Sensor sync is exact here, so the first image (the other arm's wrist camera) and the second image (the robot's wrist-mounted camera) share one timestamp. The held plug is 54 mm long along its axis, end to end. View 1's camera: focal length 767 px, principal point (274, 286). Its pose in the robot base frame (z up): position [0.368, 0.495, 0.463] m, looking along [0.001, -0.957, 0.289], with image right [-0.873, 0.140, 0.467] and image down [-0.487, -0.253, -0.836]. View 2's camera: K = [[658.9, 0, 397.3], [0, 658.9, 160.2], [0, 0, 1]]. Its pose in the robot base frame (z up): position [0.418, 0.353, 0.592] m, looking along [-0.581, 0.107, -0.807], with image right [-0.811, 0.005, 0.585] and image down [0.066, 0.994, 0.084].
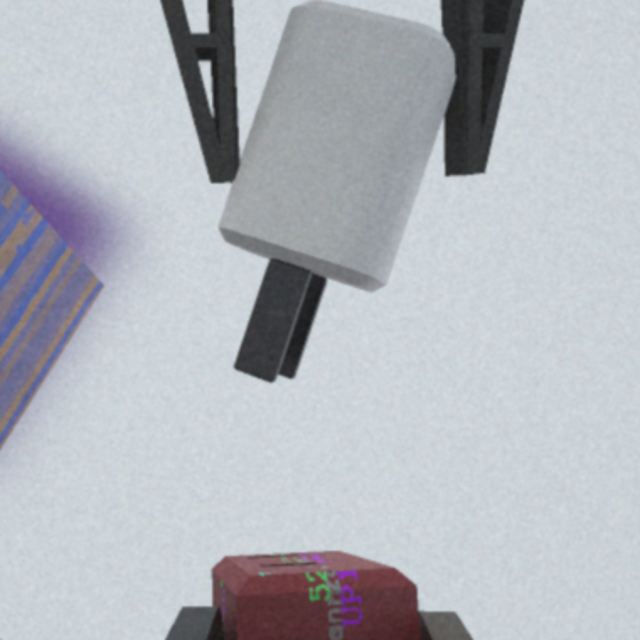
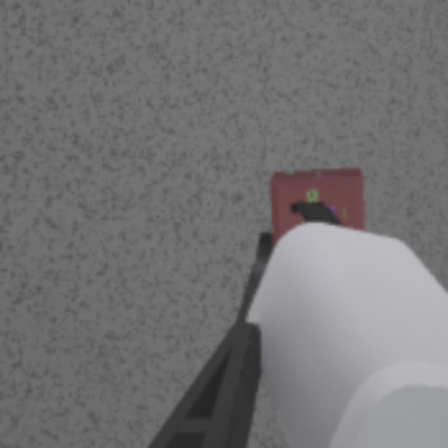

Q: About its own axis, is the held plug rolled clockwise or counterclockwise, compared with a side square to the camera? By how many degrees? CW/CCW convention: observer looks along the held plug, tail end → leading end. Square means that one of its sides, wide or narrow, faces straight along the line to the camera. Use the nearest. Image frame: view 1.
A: 13° clockwise

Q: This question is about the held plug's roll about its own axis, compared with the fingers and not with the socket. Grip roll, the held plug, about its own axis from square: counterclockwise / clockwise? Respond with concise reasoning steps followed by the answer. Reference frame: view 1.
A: Across its leading end, its midline runs from (246, 367) to (284, 382)
Square in the fingers, that would run from (245, 368) to (284, 380)
So it's rolled about 26° clockwise
Answer: Clockwise

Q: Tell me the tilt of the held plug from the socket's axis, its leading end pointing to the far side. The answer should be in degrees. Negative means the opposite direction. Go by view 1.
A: +15

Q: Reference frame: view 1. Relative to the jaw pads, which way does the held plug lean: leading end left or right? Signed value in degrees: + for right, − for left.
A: -21

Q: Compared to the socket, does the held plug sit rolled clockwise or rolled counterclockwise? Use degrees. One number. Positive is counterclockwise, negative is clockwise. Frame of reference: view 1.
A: -22

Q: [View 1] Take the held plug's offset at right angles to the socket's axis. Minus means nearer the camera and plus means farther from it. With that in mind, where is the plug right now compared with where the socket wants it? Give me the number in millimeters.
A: +5.5 mm

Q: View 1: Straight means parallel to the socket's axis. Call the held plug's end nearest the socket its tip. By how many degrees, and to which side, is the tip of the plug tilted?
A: 20° to the left

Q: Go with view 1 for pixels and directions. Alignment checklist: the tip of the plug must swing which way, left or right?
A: right
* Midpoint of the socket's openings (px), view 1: (280, 560)
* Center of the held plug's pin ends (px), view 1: (265, 374)
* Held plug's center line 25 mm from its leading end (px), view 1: (317, 218)
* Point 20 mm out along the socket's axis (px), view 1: (275, 411)
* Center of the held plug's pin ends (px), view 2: (300, 236)
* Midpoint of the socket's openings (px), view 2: (308, 235)
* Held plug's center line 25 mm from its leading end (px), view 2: (346, 314)
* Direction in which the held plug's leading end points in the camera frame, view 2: [-0.40, -0.38, 0.83]
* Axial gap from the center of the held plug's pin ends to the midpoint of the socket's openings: 26.1 mm
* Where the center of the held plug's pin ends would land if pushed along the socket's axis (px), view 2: (305, 211)
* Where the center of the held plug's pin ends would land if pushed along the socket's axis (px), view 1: (270, 557)

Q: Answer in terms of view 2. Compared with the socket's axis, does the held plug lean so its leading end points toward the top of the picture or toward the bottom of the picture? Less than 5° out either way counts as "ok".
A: Up
